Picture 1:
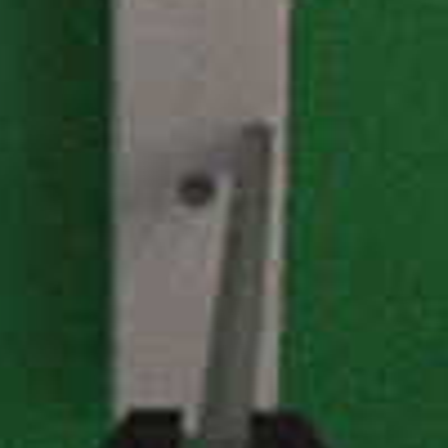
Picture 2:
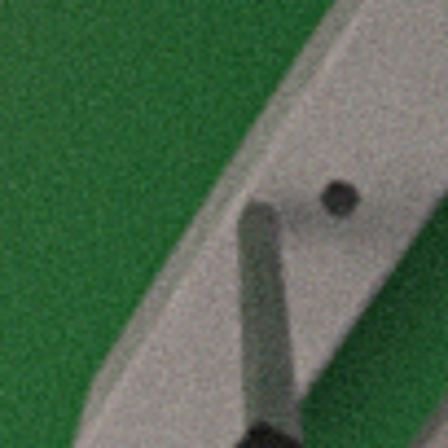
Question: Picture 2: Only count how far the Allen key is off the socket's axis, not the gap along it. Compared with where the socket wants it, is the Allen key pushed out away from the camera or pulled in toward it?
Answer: Pushed out
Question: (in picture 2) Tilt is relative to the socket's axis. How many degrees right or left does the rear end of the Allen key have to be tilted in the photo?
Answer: 3° left.
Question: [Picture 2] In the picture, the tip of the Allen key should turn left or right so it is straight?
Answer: right
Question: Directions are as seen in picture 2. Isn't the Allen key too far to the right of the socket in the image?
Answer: No
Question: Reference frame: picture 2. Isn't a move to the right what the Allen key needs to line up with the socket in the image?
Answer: Yes
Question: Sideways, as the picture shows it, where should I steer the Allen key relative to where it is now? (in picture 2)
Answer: Further right
